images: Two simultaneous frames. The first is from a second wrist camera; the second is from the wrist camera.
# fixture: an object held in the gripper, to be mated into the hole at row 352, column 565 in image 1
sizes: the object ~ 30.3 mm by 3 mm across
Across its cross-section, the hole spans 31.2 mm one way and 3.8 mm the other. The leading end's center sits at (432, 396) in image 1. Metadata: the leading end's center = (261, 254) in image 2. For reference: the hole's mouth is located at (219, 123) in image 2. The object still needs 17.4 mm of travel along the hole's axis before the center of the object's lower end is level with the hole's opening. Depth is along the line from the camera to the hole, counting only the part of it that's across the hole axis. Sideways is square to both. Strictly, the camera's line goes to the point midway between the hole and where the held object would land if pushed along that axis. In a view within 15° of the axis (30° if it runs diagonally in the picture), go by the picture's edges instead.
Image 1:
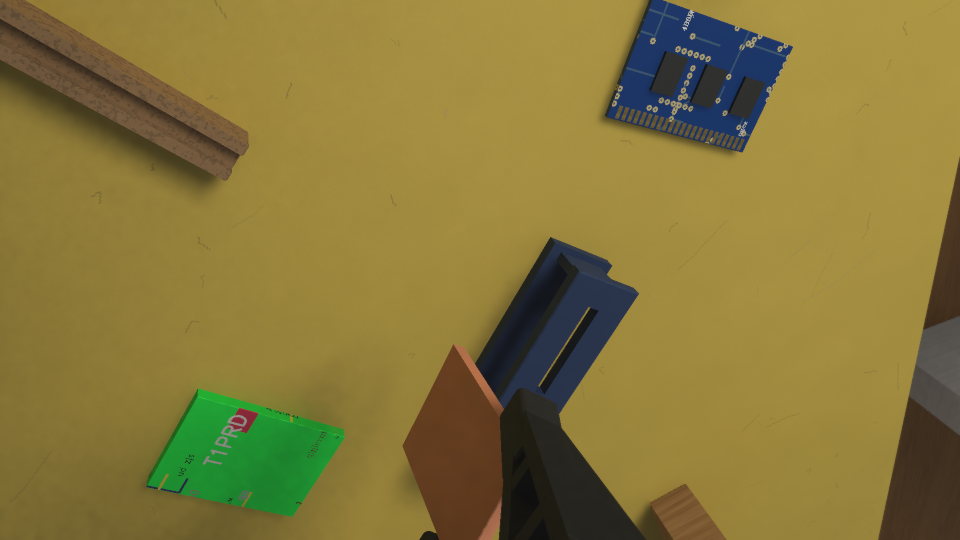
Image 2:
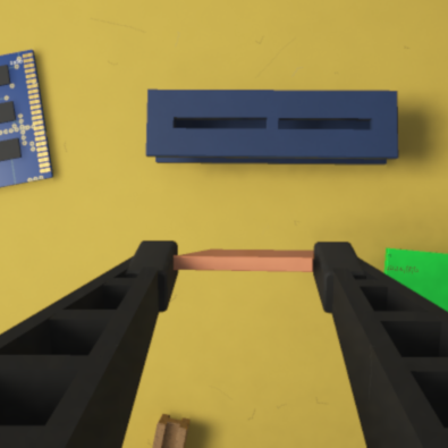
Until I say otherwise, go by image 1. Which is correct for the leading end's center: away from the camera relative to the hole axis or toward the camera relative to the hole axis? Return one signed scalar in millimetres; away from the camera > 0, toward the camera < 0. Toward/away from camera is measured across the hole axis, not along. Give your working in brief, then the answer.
Leading end at (432, 396), hole at (565, 352)
Gap along the axis ≈ 17.4 mm
Pushed straight in, it lands at (417, 356)
Its miss has a component of 67.1 px toward the camera
Scale that way ≈ 2.72 px/mm
Offset = 67.1 / 2.72 = 24.7 mm
Final answer: -24.7

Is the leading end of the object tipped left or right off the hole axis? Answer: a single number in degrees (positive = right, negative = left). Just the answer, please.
-4

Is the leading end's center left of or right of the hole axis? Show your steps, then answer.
Leading end at (432, 396), hole at (565, 352)
Gap along the axis ≈ 17.4 mm
Pushed straight in, it lands at (417, 356)
Its miss has a component of 132.8 px left
Scale that way ≈ 3.57 px/mm
Offset = 132.8 / 3.57 = 37.2 mm
Final answer: Left

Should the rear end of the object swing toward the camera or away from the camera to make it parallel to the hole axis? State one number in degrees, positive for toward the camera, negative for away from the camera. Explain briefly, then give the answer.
Leading end at (432, 396)
30 mm back along its center line: (472, 476)
If it were straight, that would be at (465, 486)
The difference has a component of 5.6 px toward the camera
At about 3.23 px/mm, that's 5.6 / 3.23 = 1.7 mm
Its rear end leans asin(1.7 / 30) = 3° that way, so its leading end points away from the camera
Final answer: -3
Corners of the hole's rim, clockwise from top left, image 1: (588, 307), (598, 310), (544, 394), (534, 391)
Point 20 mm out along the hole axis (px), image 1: (595, 395)
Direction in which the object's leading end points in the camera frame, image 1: [-0.34, -0.40, 0.85]
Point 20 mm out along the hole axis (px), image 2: (214, 110)
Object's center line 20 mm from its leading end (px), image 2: (254, 258)
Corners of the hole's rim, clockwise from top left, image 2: (173, 117), (266, 117), (266, 128), (173, 128)
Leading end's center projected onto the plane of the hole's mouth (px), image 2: (261, 252)
